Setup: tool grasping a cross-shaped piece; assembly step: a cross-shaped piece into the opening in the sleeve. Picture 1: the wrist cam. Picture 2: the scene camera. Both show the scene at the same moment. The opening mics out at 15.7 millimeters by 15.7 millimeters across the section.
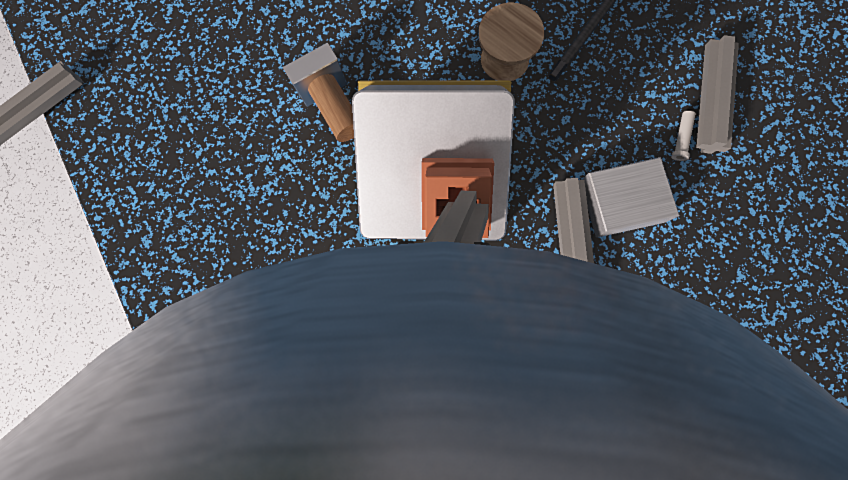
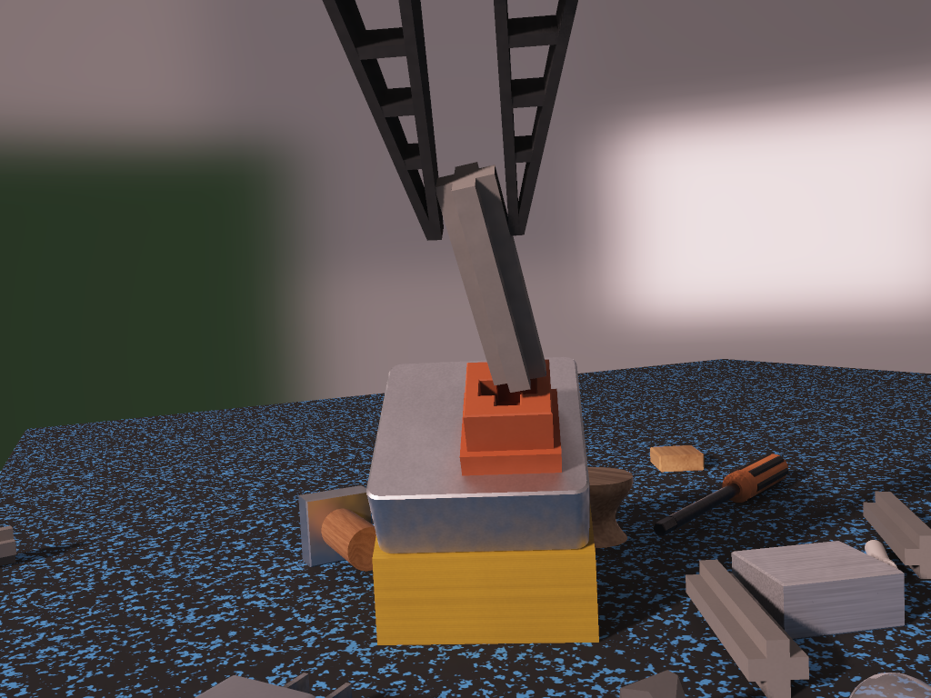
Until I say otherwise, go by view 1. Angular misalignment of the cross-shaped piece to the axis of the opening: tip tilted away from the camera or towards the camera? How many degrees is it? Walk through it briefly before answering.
Tip at (468,210)
30 mm back along its center line: (455,238)
If it were straight, that would be at (472,243)
The difference has a component of 5.4 px towards the camera
At about 3.04 px/mm, that's 5.4 / 3.04 = 1.8 mm
Its rear end leans asin(1.8 / 30) = 3° that way, so its tip points away from the camera
Answer: 3 degrees away
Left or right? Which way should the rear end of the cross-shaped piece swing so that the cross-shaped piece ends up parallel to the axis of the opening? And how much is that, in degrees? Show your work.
Tip at (468,210)
30 mm back along its center line: (455,238)
If it were straight, that would be at (472,243)
The difference has a component of 16.3 px left
At about 3.31 px/mm, that's 16.3 / 3.31 = 4.9 mm
Its rear end leans asin(4.9 / 30) = 9° that way, so its tip points right
Answer: 9 degrees right
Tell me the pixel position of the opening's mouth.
(457,208)
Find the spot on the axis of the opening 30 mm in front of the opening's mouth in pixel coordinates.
(459,239)
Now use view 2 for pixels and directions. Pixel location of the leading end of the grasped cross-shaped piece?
(520,374)
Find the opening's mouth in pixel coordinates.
(507,386)
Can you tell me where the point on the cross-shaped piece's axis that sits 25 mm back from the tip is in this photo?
(498,298)
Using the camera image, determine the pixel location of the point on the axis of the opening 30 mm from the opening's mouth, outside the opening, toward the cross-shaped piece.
(500,295)
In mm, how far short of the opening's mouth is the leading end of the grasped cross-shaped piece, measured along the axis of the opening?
3.5 mm
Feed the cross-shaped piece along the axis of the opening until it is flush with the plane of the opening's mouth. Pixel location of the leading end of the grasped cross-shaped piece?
(520,384)
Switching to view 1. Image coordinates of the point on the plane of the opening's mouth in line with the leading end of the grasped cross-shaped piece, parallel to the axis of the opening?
(467,207)
